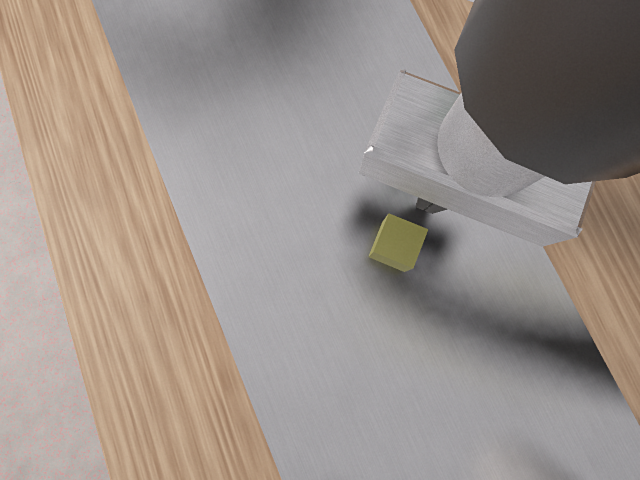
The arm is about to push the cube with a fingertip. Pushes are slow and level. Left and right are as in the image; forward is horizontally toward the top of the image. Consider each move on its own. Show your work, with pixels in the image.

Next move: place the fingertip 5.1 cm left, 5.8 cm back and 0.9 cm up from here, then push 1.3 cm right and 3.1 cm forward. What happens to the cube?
Center of mass: (396, 243)
Path: (358, 285) to (376, 241)
Looking along the push, its line passes 1.4 cm left of the center of mass.
Pushing on the left turns it clockwise.
Answer: It slides, and turns clockwise by about 20° (seen from above).

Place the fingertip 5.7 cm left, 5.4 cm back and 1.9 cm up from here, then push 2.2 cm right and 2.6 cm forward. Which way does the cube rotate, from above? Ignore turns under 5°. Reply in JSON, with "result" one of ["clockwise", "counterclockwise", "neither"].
Center of mass: (396, 243)
Path: (350, 278) to (381, 240)
Looking along the push, its line passes 1.0 cm left of the center of mass.
Pushing on the left turns it clockwise.
Answer: {"result": "clockwise"}
